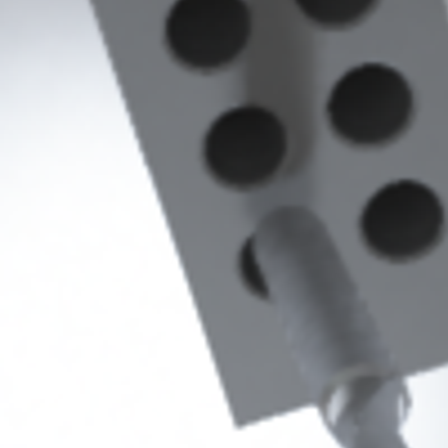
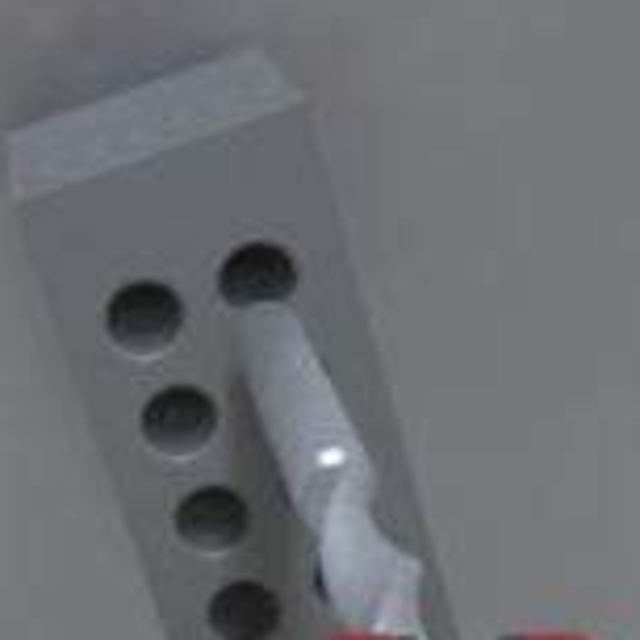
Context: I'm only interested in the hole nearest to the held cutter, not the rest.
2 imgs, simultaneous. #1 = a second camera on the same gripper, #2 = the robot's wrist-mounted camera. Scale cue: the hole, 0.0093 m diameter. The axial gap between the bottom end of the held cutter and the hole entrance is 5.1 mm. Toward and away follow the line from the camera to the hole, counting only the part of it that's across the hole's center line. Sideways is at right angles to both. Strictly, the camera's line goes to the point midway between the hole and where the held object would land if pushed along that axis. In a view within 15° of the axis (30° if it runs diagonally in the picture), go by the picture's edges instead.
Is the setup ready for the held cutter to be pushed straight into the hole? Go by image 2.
Not yet. Shift the held cutter 2.0 mm to the right and 4.2 mm toward the viewer. Then guide it straight in.
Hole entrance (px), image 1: (281, 260)
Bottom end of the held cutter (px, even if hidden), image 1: (288, 238)
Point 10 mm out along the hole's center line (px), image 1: (294, 293)
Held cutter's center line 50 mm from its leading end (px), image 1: (376, 432)
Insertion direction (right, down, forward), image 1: [0.00, -0.41, 0.91]
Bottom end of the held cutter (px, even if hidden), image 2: (264, 332)
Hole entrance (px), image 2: (258, 282)
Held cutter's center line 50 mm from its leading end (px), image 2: (346, 514)
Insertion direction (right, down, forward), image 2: [0.00, -0.38, 0.92]
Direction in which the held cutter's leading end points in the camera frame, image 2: [0.00, -0.40, 0.92]
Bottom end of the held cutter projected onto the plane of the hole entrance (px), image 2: (258, 318)
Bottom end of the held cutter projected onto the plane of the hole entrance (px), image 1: (282, 222)
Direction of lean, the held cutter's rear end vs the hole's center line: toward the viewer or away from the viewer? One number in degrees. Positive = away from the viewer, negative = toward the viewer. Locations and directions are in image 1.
-1
